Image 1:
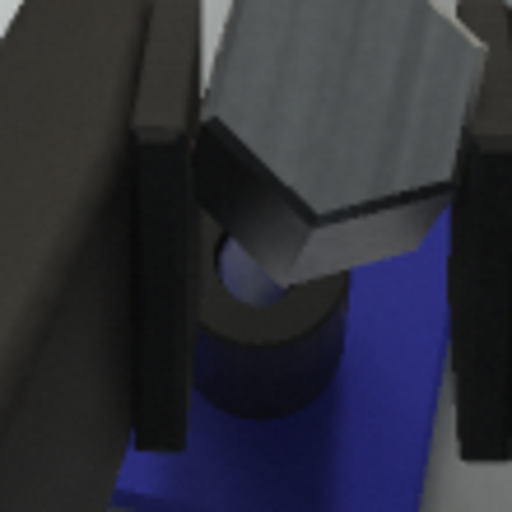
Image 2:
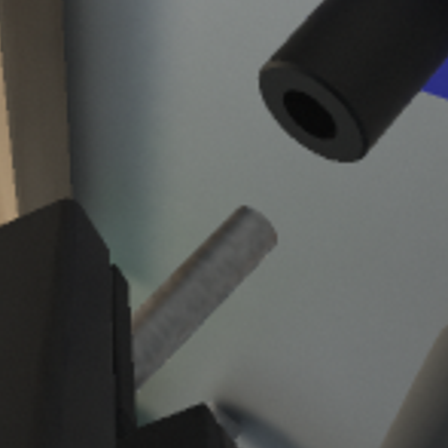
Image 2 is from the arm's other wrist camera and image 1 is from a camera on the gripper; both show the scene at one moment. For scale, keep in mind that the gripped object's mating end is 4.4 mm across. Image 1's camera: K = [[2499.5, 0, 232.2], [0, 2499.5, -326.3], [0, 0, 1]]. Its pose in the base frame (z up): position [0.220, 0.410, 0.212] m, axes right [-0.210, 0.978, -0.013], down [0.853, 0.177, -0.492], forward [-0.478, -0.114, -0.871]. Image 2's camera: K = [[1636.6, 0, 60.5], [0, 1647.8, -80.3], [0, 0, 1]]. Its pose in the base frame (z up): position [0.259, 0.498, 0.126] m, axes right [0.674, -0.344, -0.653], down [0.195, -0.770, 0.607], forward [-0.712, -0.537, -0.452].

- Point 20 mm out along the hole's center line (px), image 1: (258, 153)
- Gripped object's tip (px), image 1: (257, 267)
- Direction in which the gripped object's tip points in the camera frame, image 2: [0.67, -0.52, 0.54]
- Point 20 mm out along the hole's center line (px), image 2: (167, 276)
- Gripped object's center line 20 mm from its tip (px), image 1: (300, 179)
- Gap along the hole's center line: 12.9 mm
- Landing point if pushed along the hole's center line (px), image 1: (258, 326)
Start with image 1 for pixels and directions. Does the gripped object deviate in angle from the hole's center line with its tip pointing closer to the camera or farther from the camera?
Farther
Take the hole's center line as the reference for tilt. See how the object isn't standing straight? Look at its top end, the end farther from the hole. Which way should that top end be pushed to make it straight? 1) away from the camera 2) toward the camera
1
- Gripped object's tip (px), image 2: (256, 227)
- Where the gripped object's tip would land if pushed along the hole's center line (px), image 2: (346, 122)
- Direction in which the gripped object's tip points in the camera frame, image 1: [-0.10, 0.43, 0.90]
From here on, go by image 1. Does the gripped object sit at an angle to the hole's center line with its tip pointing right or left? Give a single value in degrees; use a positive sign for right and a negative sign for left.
-6
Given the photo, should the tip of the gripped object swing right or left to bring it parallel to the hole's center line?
Right
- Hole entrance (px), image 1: (259, 256)
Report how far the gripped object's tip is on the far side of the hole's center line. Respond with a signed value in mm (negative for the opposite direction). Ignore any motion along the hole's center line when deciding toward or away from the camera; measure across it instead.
-4.4
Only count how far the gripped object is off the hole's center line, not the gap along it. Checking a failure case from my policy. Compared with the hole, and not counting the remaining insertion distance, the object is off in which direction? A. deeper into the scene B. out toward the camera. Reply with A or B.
B
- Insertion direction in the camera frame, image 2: [0.65, -0.61, 0.45]
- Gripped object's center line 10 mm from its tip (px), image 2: (180, 306)
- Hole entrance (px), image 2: (309, 115)
